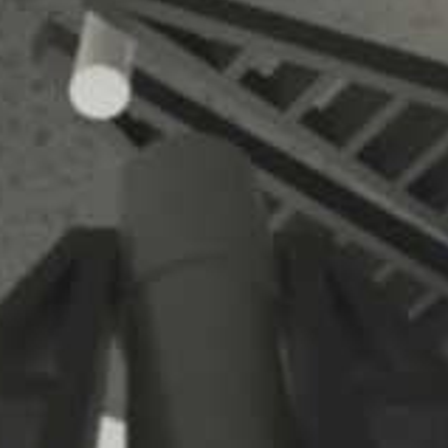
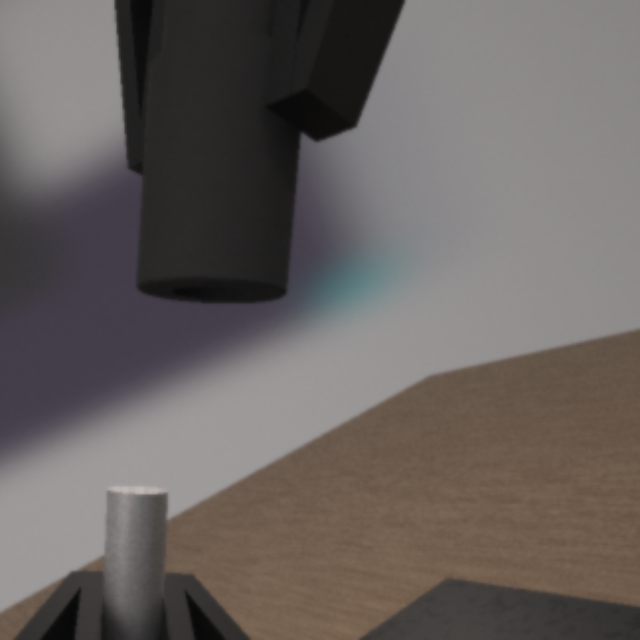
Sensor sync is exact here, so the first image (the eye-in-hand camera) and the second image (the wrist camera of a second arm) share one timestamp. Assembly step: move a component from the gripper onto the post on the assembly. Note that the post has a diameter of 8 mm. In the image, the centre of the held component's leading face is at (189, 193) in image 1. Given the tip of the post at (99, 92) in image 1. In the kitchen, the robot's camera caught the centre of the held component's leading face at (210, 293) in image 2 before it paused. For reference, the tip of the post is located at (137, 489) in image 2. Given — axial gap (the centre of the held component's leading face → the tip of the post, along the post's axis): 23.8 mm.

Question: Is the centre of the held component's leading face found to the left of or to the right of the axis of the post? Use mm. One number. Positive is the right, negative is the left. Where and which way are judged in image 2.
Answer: 7.7

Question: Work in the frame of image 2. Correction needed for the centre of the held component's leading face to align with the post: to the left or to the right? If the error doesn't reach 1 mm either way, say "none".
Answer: left

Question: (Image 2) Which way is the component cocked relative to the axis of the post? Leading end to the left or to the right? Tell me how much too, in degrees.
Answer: 1 degree left

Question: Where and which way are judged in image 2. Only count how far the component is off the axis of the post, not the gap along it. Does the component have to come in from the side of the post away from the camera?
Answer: No

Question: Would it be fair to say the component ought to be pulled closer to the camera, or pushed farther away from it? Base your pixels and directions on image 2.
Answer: pushed
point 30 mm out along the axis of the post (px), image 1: (79, 215)
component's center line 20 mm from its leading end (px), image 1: (199, 304)
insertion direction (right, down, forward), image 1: [-0.04, -0.44, 0.90]
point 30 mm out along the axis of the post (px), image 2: (147, 255)
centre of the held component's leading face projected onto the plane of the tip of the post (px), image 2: (199, 503)
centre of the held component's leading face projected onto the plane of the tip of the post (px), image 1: (187, 99)

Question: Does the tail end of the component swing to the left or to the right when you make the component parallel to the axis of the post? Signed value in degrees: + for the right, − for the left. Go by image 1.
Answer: -2

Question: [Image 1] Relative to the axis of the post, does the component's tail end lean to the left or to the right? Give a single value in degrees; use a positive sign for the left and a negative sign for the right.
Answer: -2
